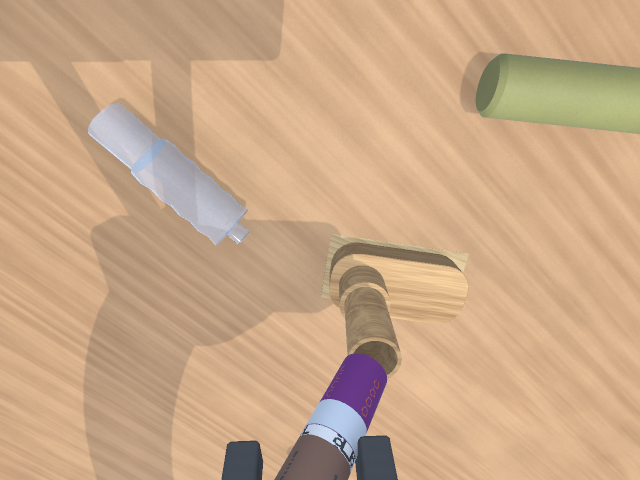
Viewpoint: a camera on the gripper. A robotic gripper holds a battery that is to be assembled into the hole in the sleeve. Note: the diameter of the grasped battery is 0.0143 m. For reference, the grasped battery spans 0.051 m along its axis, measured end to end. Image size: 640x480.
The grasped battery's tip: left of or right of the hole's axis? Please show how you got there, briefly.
Tip at [364, 371], hole at [374, 359]
Gap along the axis ≈ 5.8 mm
Pushed straight in, it lands at [363, 358]
Its miss has a component of 11.1 px left
Scale that way ≈ 3.1 px/mm
Offset = 11.1 / 3.1 = 3.6 mm
Answer: Left
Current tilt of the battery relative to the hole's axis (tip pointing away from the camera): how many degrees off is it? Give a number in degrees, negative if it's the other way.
-2
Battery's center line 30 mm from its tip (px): [320, 461]
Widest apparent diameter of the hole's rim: 46 px
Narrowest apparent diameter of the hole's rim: 37 px
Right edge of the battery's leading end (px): [387, 376]
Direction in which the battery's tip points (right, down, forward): [0.45, -0.39, 0.80]
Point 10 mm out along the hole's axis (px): [378, 382]
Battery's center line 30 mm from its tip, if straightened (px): [377, 465]
